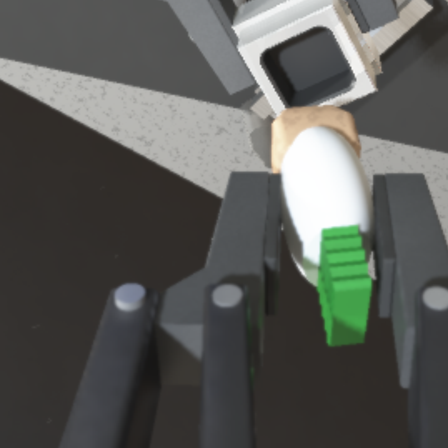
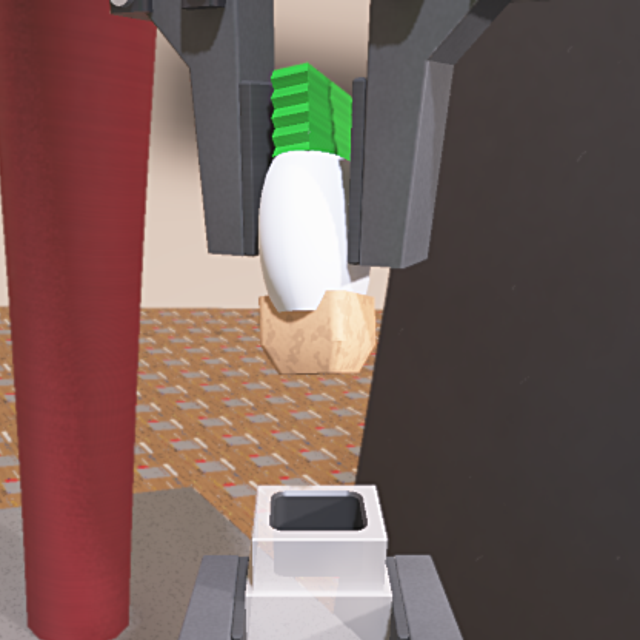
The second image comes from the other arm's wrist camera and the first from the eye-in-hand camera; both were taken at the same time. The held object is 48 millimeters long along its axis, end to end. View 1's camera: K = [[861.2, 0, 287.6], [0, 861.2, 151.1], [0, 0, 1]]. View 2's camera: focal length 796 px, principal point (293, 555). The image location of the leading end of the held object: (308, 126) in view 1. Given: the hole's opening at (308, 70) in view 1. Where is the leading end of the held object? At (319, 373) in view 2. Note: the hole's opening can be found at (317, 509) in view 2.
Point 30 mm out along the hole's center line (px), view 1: (308, 133)

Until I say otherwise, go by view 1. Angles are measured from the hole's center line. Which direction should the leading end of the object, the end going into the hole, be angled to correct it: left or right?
right

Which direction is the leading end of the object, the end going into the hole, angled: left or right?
left
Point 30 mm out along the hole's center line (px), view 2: (320, 361)

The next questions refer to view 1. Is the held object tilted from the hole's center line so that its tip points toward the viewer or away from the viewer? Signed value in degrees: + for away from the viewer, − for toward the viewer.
-15

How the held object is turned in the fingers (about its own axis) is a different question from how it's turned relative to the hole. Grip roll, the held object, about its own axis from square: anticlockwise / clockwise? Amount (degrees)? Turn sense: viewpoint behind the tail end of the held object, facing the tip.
1 deg clockwise
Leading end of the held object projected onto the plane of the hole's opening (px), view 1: (308, 69)
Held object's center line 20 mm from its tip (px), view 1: (323, 196)

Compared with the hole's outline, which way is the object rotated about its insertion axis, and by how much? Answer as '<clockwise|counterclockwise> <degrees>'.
clockwise 27
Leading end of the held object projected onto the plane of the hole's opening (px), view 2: (316, 510)
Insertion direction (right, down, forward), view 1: [0.02, -0.52, 0.85]
